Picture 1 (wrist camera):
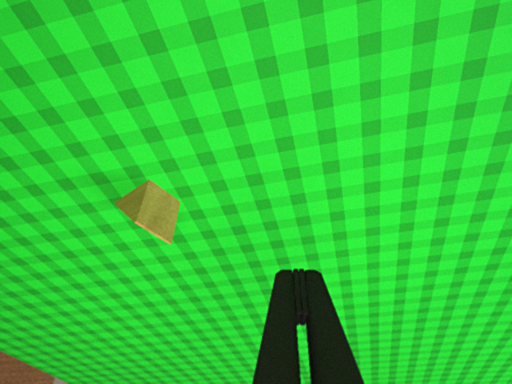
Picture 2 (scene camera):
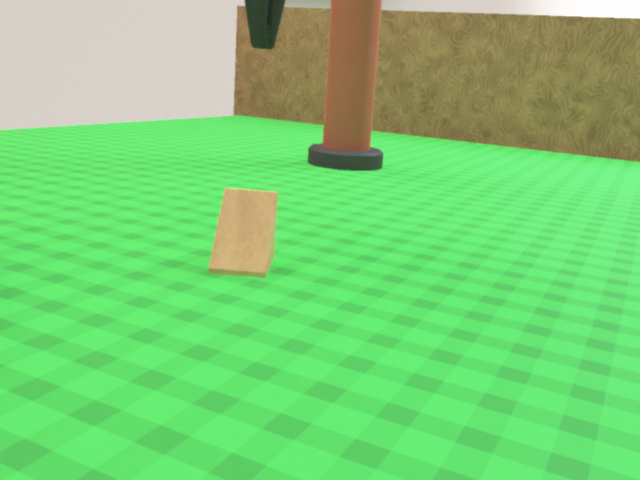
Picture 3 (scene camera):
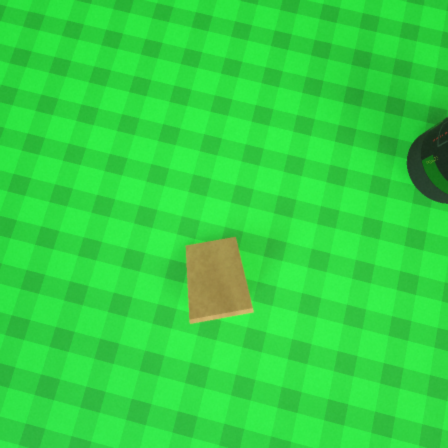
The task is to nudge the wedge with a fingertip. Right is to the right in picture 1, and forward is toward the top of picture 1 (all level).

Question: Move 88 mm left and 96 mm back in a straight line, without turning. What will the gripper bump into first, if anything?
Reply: Nothing
